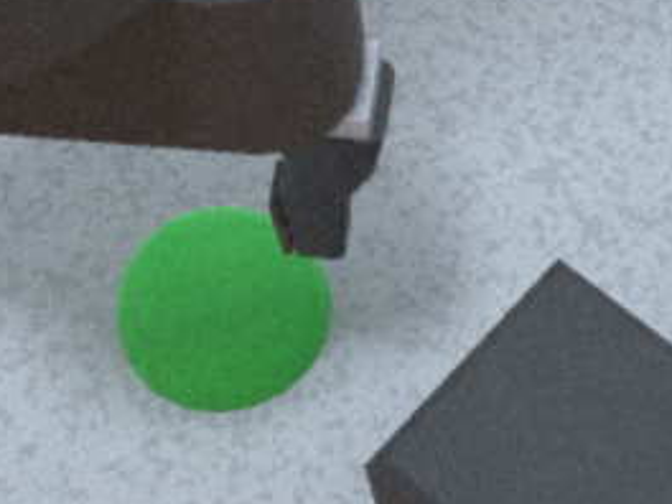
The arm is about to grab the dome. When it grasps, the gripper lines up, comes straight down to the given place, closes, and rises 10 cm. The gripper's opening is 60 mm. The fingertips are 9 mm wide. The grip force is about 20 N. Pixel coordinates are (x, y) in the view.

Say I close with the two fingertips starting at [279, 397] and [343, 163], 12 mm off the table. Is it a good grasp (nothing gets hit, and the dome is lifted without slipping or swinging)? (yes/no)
no
